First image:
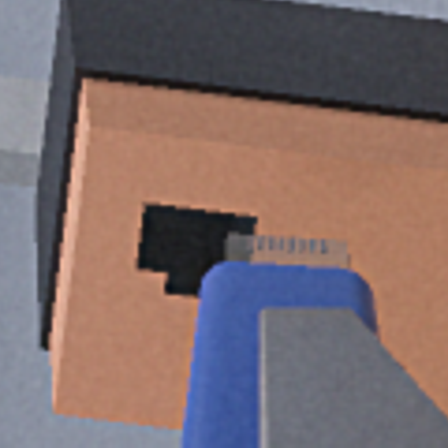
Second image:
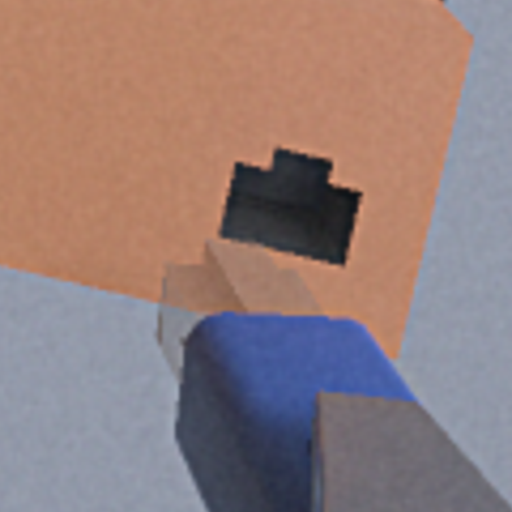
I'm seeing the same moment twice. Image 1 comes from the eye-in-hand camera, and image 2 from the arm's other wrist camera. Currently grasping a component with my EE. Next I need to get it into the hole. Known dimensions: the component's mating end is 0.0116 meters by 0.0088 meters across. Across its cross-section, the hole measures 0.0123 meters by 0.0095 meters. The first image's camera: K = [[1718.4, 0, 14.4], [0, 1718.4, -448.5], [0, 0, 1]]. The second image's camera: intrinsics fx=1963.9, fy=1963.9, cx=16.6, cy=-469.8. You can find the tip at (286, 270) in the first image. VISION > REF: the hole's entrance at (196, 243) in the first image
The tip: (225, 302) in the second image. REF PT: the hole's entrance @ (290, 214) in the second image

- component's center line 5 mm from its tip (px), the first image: (286, 289)
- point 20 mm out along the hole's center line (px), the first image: (218, 327)
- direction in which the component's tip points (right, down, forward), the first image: [0.15, 0.04, 0.99]
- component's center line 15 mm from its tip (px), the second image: (273, 387)
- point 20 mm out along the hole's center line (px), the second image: (323, 297)
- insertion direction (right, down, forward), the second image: [0.00, 0.00, 1.00]
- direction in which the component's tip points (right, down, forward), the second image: [-0.15, -0.06, 0.99]
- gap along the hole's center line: 14.8 mm
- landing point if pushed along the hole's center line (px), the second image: (208, 240)
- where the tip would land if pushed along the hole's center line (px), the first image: (265, 212)

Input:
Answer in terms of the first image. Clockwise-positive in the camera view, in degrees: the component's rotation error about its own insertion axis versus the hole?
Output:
-7°

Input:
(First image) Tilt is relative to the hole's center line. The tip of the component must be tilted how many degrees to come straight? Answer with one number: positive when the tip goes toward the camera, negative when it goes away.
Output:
+5°

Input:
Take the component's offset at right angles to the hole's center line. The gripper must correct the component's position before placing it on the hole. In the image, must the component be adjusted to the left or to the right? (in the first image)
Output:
To the left

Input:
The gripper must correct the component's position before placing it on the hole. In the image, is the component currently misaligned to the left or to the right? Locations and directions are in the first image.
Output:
To the right

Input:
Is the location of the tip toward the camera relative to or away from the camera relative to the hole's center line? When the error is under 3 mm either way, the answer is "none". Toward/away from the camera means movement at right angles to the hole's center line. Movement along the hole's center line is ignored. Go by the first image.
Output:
none

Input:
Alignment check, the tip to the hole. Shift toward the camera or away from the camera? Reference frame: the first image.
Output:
away

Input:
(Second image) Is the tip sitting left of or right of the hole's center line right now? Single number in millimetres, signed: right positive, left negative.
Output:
-8.0

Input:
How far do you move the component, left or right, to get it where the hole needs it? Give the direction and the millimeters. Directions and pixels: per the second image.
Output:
8.0 mm right
